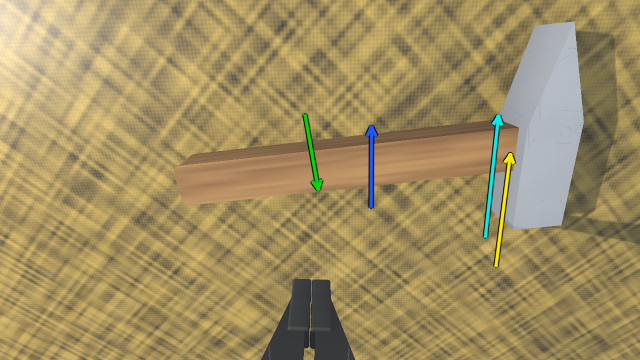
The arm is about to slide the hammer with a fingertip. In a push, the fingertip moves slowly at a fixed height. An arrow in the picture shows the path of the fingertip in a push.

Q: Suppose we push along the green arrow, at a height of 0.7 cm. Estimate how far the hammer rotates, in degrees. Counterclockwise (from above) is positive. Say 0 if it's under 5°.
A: 17
